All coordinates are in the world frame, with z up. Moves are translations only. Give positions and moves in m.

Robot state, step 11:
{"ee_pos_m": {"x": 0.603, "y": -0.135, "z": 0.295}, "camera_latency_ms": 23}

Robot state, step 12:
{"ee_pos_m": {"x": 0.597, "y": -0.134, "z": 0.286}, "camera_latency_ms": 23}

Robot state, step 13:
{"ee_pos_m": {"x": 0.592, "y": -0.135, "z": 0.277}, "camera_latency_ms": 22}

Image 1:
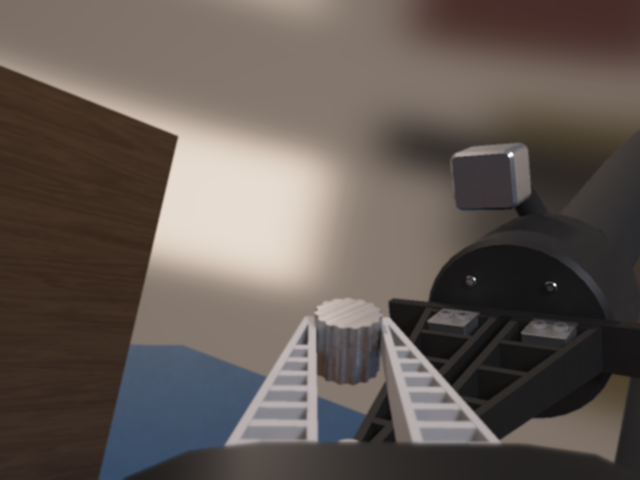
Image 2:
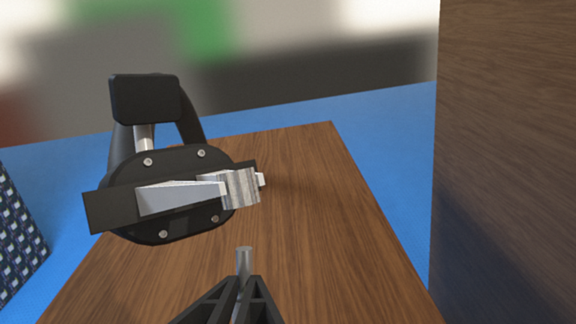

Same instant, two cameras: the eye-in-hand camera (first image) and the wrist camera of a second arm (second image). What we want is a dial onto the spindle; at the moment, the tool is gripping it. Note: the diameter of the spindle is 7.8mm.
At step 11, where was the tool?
{"x": 0.603, "y": -0.135, "z": 0.295}

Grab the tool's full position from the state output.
{"x": 0.592, "y": -0.135, "z": 0.277}

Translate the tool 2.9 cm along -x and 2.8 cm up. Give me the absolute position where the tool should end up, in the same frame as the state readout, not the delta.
{"x": 0.563, "y": -0.135, "z": 0.305}
